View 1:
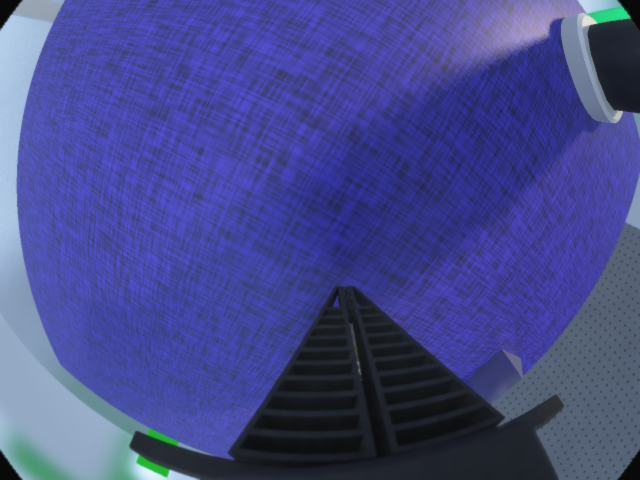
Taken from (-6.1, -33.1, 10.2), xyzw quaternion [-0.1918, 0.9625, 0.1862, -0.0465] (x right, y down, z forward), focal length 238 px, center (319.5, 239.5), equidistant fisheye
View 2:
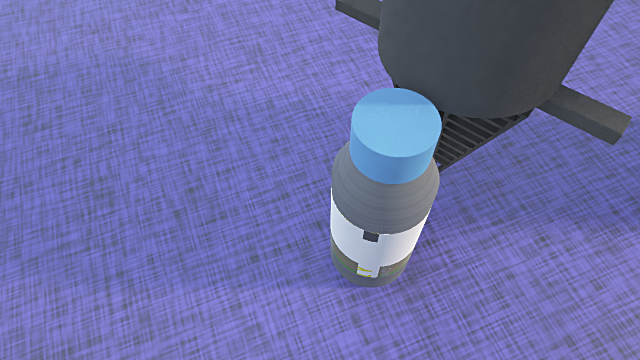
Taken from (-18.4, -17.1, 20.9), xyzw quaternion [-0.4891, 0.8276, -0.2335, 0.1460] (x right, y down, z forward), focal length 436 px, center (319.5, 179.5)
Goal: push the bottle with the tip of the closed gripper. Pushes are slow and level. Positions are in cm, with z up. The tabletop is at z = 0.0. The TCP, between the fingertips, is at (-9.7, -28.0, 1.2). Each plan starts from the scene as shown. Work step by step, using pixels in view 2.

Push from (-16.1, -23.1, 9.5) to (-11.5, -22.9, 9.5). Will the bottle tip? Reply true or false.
Center of mass: (378, 206)
Path: (474, 246) to (380, 135)
The push is 9.5 cm up, and the edge of the base is 2.0 cm past the center of mass.
Tipping takes table friction over about 0.2, and most tables have more.
Answer: true

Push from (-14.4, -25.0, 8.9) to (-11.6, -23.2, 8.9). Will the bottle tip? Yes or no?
Center of mass: (378, 206)
Path: (483, 184) to (387, 144)
The push is 8.9 cm up, and the edge of the base is 2.0 cm past the center of mass.
Tipping takes table friction over about 0.2, and most tables have more.
Answer: Yes
